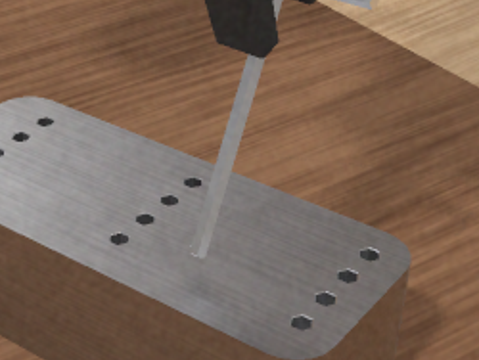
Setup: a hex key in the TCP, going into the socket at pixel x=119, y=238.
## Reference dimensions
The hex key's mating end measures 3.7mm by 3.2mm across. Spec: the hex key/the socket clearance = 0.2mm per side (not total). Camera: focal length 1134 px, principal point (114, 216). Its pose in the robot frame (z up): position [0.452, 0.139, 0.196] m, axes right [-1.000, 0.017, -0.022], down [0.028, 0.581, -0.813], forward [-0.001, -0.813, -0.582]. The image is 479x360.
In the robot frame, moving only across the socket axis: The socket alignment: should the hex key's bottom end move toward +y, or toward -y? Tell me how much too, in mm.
-y, 12 mm
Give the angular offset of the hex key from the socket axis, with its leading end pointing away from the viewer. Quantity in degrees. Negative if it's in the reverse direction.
-22.2
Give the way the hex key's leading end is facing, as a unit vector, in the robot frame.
[0.29, 0.35, -0.89]
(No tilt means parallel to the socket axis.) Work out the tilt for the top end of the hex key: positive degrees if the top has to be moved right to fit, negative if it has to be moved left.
-15.6°
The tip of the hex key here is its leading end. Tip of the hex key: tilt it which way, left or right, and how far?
15.6° to the right
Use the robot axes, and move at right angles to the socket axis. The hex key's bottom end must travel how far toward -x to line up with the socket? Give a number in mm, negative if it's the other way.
-15
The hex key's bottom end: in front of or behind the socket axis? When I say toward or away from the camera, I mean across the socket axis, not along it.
In front
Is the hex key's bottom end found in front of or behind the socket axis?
In front
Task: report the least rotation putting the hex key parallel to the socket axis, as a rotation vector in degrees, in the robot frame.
[-21, 17, 0]
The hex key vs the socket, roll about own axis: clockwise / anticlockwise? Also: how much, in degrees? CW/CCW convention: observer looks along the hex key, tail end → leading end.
Unclear from this view: probably between 38.0° clockwise and 4.0° anticlockwise. A closer look or another angle would help.
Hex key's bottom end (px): (197, 254)
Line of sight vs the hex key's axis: 75.9°
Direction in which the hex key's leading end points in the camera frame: [-0.26, 0.94, 0.23]
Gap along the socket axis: 4 mm
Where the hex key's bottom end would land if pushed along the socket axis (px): (196, 272)
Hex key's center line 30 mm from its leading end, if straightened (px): (200, 119)
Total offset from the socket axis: 19 mm
